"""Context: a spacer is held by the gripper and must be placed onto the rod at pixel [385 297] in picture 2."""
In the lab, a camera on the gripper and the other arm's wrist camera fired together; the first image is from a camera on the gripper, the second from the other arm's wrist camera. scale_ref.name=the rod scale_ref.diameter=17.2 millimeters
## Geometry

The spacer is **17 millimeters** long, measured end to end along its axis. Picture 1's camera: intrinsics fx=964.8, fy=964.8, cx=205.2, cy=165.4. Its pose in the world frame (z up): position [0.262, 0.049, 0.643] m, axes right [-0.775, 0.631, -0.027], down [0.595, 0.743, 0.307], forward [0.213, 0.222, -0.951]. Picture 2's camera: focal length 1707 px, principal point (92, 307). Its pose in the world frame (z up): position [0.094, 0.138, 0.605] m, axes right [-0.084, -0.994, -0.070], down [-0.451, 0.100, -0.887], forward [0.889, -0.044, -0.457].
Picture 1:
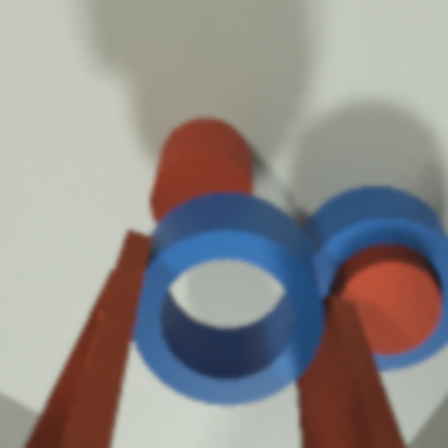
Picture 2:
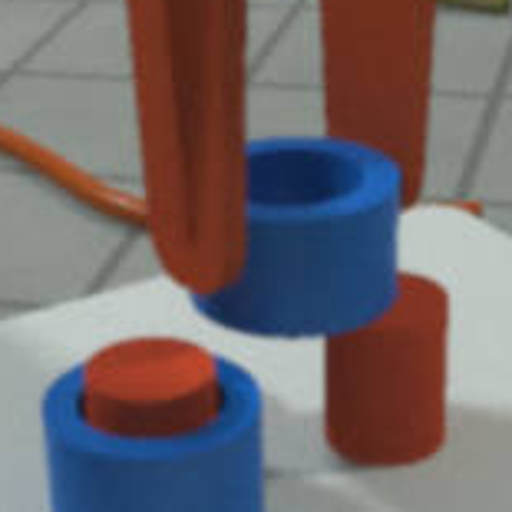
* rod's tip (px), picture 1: (202, 203)
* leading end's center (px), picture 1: (227, 273)
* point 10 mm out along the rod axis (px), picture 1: (200, 226)
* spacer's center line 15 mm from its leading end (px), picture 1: (226, 314)
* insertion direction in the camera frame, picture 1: [0.03, -0.31, 0.95]
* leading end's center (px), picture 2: (292, 290)
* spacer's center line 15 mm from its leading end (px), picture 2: (290, 192)
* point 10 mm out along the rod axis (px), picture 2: (386, 231)
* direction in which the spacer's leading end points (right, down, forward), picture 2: [0.07, 0.89, 0.46]
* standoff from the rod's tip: 0 mm
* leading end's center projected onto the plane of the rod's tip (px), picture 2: (292, 291)
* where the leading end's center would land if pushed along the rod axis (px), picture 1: (227, 273)
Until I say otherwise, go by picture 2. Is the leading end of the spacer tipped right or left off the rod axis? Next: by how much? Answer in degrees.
0°
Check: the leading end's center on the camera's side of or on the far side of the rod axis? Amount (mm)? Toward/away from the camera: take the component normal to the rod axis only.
far side, 2 mm
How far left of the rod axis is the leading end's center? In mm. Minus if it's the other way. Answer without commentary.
13
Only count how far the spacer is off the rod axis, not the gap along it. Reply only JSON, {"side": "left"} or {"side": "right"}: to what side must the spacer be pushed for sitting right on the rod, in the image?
{"side": "right"}
